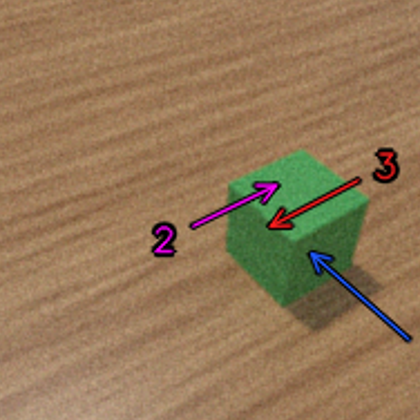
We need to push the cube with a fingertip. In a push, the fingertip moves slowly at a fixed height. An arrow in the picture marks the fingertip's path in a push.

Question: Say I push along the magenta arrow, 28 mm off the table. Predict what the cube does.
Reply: It slides, and turns clockwise by about 35° (seen from above).
